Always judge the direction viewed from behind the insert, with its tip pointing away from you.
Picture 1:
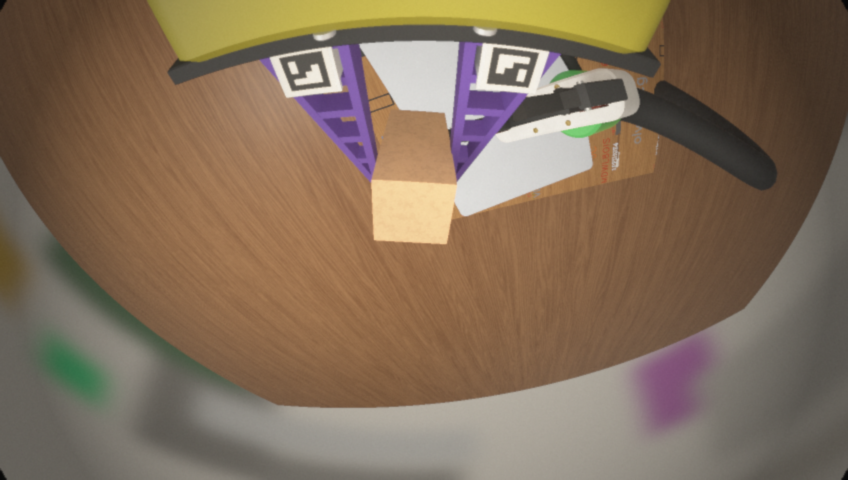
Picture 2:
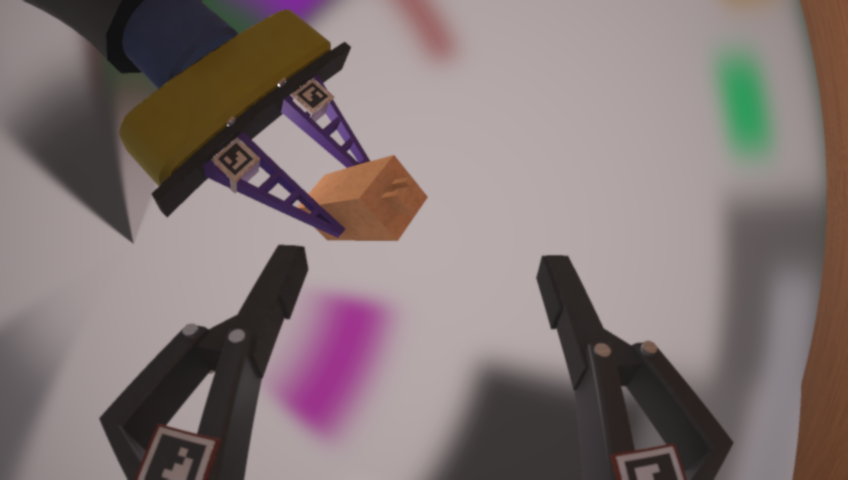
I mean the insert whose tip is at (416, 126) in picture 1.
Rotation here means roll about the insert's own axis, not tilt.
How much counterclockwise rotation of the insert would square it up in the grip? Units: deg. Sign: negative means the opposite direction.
4

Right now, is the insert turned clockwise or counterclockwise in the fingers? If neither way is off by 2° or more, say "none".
Clockwise

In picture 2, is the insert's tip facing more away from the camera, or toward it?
Toward
